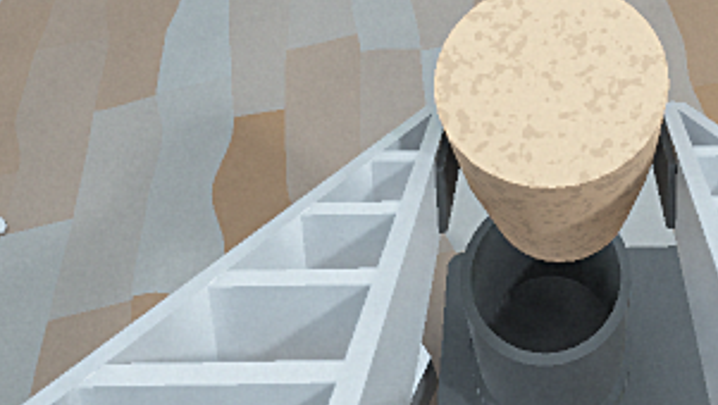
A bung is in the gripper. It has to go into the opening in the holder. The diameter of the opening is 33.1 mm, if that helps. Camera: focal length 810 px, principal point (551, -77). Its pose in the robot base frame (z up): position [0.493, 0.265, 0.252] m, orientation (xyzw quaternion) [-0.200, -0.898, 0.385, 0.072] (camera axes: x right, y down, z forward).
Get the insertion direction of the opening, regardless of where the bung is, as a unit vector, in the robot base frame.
[0.00, 0.00, -1.00]
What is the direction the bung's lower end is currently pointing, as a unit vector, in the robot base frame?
[-0.06, -0.08, -1.00]
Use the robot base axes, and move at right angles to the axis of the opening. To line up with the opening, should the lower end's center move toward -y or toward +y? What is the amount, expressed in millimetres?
2.2 mm -y
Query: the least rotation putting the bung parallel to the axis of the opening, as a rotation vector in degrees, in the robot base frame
[5, -3, 0]
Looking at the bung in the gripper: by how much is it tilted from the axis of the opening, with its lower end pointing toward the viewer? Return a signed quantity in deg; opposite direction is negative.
-5
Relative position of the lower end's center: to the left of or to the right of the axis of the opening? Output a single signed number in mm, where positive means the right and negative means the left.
+3.8
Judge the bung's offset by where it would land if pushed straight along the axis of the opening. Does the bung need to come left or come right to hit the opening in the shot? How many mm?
Left, 3.8 mm
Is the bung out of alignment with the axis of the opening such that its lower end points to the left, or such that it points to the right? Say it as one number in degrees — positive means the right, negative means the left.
+1
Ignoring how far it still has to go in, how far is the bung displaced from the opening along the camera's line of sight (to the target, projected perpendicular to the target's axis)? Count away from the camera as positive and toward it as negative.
-0.9 mm
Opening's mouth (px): (545, 272)
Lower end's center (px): (560, 188)
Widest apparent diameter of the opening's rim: 152 px
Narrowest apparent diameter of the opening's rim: 149 px
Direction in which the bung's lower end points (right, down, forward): [0.04, 0.65, 0.76]
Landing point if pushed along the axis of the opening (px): (563, 275)
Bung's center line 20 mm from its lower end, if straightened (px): (558, 129)
